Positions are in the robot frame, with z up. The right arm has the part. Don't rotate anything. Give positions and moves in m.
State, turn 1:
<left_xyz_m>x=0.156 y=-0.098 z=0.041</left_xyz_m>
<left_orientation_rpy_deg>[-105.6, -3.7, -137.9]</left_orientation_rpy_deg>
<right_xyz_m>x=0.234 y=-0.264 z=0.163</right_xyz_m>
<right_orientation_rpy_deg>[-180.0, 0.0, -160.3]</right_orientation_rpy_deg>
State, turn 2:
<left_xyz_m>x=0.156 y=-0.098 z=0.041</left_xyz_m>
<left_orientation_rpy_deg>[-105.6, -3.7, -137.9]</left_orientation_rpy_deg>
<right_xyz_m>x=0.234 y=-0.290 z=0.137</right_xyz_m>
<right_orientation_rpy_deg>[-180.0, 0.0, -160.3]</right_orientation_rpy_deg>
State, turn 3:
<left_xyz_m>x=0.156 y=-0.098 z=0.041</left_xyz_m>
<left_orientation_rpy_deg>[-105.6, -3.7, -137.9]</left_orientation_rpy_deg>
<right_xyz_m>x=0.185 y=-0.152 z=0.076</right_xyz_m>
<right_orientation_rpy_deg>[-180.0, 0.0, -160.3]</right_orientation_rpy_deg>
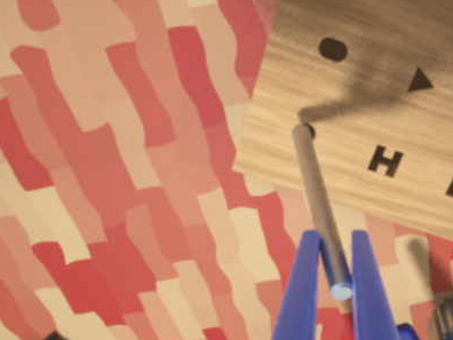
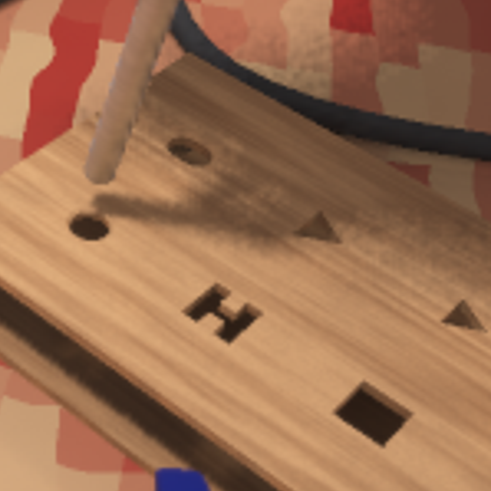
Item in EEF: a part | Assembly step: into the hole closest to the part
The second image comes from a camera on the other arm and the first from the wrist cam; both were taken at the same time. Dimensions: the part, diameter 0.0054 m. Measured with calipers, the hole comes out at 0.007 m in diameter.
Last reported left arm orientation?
[-105.6, -3.7, -137.9]

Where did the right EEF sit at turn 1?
x=0.234 y=-0.264 z=0.163

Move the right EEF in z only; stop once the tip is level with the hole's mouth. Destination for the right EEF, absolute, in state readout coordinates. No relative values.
x=0.185 y=-0.152 z=0.068
